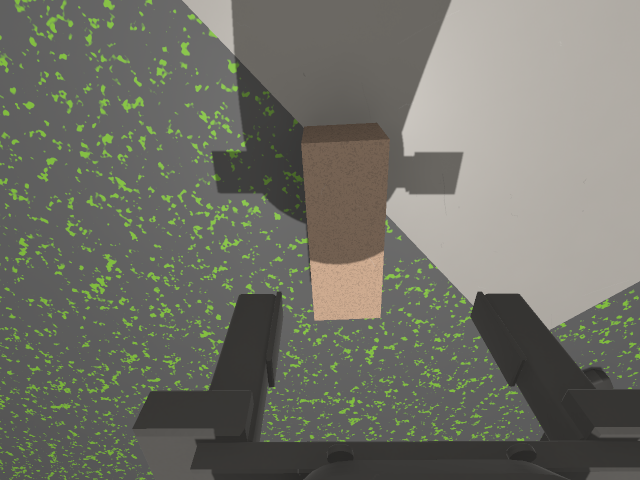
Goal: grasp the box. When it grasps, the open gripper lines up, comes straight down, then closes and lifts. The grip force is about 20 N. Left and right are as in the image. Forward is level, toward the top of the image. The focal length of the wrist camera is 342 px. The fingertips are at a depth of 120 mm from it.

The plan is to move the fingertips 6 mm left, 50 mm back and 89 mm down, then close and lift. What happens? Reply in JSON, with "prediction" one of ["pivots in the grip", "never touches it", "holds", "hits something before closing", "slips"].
{"prediction": "holds"}

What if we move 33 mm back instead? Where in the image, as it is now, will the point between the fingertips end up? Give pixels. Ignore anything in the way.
(371, 368)

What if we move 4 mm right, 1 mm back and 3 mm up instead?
(391, 311)

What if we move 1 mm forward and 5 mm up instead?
(380, 310)

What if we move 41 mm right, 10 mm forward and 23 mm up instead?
(541, 329)
